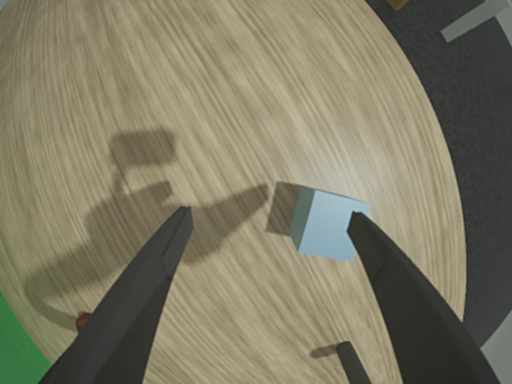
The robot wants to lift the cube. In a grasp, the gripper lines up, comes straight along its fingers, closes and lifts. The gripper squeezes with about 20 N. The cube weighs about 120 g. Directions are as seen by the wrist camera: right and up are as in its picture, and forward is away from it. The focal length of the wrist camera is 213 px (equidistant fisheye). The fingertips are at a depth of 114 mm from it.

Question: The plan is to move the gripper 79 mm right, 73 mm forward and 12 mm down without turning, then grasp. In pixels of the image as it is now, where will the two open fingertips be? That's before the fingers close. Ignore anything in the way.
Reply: (304, 220) and (385, 220)

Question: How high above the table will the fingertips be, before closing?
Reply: 25 mm

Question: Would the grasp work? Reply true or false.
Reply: false

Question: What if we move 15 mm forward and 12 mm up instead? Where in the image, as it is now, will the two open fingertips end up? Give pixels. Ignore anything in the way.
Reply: (199, 195) and (339, 200)

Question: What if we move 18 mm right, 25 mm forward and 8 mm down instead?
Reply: (229, 225) and (355, 227)
